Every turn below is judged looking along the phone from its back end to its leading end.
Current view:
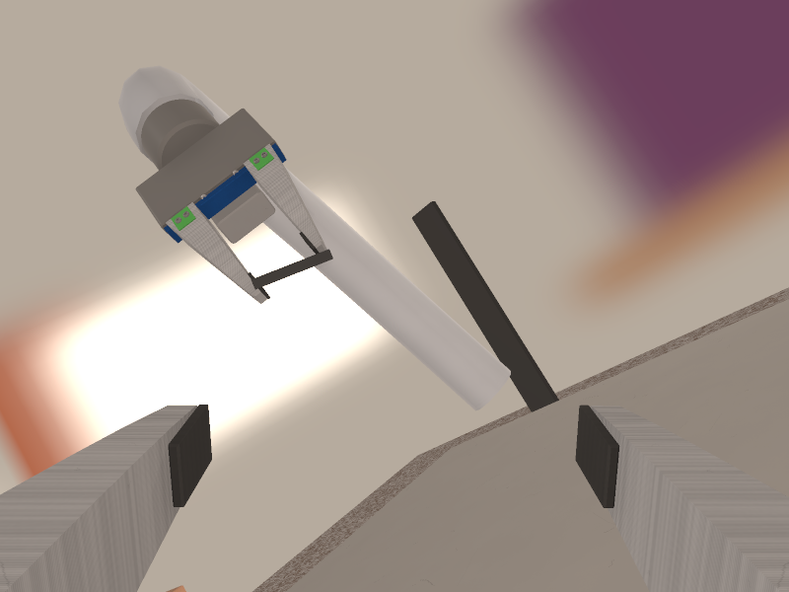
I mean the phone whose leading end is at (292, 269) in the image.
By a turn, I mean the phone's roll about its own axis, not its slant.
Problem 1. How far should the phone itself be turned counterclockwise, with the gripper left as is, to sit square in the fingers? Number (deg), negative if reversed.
-17
